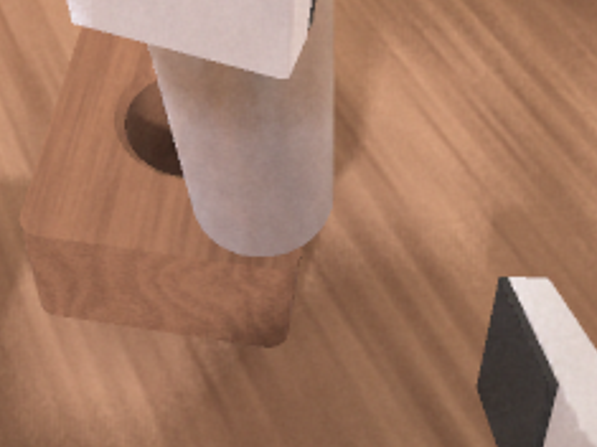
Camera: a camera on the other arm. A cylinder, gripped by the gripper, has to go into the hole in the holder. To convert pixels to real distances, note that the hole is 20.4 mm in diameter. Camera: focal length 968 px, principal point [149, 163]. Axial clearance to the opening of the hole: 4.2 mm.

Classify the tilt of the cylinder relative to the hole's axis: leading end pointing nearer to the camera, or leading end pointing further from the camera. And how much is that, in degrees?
further, 8°
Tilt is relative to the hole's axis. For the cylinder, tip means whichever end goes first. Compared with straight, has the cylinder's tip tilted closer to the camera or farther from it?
Farther from the camera.
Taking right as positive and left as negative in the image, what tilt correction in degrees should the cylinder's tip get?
-7°
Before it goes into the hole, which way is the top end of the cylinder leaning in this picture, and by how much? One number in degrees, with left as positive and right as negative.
7°
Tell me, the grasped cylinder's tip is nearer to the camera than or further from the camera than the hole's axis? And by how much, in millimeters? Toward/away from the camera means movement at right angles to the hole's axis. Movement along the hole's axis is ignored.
nearer, 16.3 mm
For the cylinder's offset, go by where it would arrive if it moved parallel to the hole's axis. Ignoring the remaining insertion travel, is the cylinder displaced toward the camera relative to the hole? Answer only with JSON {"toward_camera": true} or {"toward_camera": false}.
{"toward_camera": true}
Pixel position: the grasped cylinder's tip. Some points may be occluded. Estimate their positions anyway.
[262, 192]
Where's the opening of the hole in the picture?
[194, 115]
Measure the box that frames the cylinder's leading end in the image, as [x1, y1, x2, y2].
[191, 131, 334, 257]
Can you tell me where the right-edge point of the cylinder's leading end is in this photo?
[334, 191]
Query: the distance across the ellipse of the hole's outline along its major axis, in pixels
140 px
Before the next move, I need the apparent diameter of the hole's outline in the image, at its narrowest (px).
106 px
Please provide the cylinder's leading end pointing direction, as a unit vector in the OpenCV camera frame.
[0.16, 0.49, 0.86]
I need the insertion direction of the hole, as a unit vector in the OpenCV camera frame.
[0.04, 0.61, 0.79]
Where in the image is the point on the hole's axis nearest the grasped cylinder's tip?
[194, 96]
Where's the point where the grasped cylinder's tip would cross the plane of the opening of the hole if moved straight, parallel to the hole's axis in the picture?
[260, 210]
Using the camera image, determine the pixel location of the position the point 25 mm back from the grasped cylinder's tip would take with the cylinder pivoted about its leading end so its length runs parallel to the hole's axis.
[274, 58]
